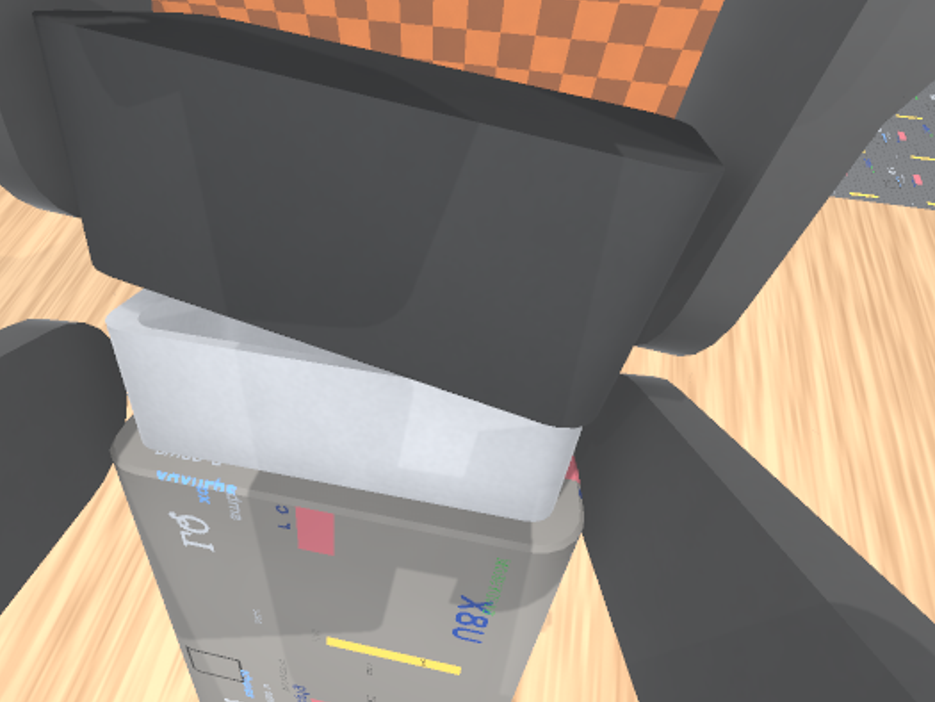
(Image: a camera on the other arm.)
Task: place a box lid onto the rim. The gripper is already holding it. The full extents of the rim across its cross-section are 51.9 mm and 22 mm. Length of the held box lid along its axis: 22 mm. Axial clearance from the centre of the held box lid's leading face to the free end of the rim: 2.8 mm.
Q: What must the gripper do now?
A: Swing the box lid's rear end 4.7 degrees left and 3.0 degrees away from the camera, pivoting on its leading end. Turn it 8.3 degrees counterclockwise, as seen from its rear end. Then push it straight on.

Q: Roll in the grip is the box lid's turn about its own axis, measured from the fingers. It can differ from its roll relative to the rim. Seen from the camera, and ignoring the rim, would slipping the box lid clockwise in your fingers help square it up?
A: No

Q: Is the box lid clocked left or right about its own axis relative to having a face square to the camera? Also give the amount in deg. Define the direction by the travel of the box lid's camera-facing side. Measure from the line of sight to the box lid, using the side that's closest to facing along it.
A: left, 20.2 degrees
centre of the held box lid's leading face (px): (359, 290)
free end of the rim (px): (358, 313)
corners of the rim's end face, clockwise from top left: (90, 325), (199, 249), (575, 302), (598, 409)
